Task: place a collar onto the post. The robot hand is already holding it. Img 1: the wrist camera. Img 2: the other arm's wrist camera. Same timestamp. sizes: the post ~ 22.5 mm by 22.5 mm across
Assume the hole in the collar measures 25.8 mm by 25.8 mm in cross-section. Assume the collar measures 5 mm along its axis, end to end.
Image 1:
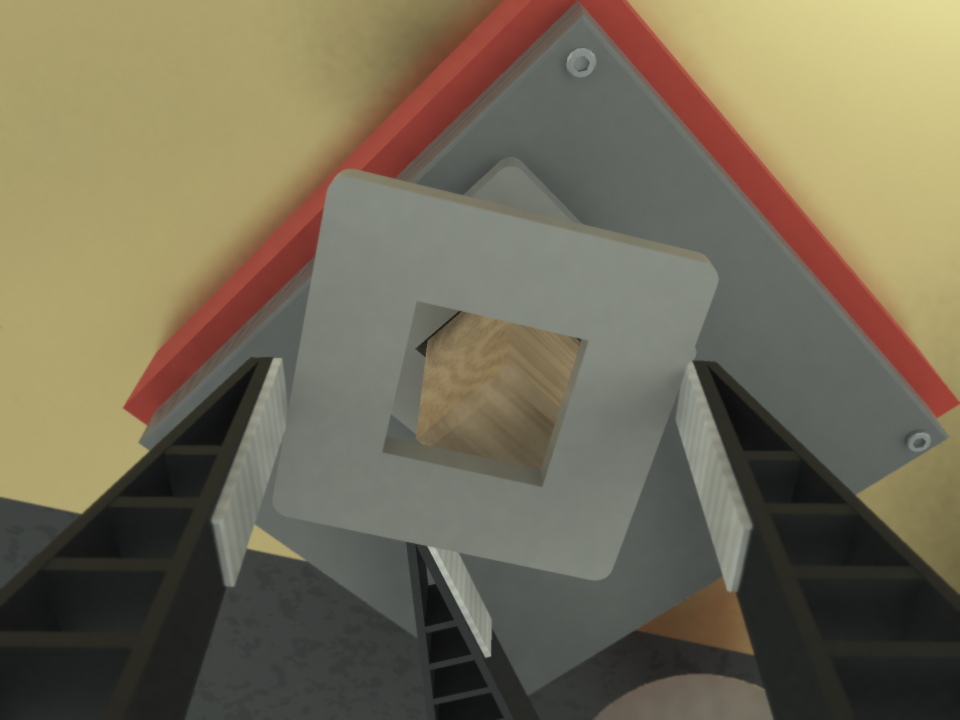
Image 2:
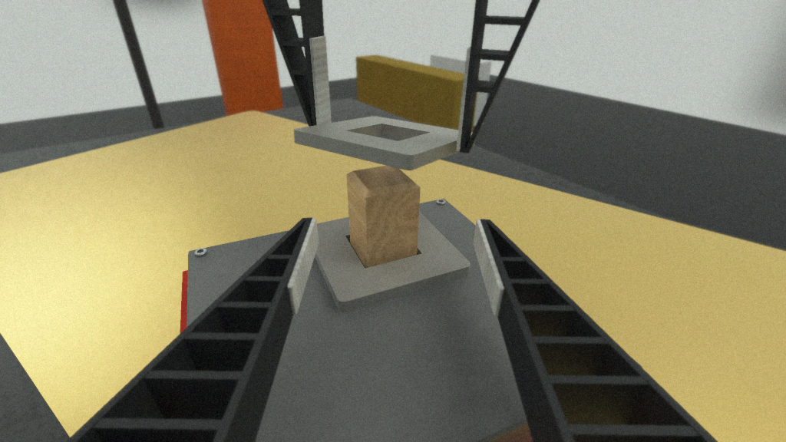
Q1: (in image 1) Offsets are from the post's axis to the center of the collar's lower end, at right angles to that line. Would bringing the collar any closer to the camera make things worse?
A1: Yes
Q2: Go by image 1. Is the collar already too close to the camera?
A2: Yes
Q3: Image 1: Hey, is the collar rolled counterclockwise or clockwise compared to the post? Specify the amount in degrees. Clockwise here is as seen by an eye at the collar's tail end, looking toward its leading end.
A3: Counterclockwise, 32.3 degrees
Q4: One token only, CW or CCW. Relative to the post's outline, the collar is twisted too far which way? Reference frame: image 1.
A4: CCW
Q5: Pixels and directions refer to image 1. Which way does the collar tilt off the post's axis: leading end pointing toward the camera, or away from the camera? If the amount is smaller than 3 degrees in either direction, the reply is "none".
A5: Away
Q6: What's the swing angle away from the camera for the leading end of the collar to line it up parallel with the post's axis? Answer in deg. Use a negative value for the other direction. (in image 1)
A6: -7.7
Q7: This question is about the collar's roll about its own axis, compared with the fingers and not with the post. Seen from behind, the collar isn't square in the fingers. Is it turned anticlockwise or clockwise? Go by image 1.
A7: clockwise
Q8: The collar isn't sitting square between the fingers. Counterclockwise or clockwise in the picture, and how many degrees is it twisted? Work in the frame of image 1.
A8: Clockwise, 13.3°
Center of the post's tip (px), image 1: [507, 447]
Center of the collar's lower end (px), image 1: [482, 383]
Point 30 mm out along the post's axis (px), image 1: [509, 572]
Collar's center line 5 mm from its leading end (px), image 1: [482, 397]
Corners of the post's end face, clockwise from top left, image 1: [431, 446], [509, 384], [582, 449], [504, 505]
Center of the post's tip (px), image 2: [382, 176]
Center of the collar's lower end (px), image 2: [388, 144]
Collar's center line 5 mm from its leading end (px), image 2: [388, 132]
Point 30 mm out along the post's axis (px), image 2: [381, 98]
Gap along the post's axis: 6.7 mm
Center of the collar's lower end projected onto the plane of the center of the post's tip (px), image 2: [388, 158]
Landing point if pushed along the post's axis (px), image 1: [483, 360]
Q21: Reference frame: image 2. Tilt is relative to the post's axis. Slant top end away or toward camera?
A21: toward
